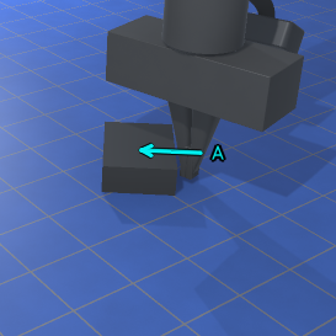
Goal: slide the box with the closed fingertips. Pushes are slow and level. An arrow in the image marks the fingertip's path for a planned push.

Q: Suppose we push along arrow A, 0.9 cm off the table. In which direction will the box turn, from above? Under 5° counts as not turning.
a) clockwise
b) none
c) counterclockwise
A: c
